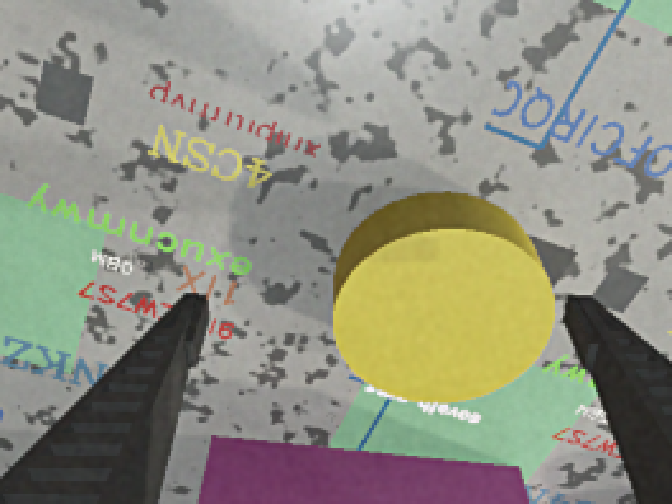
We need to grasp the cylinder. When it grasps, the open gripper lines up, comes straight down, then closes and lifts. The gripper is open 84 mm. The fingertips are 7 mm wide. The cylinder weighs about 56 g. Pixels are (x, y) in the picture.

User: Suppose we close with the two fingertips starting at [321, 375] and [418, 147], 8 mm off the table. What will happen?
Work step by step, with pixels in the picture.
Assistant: Way in: clear.
The fingers overlap it by 13 mm from their tips.
They meet a corner or a slope.
That's too steep for friction to hold.
Answer: It slips out as the fingers close.
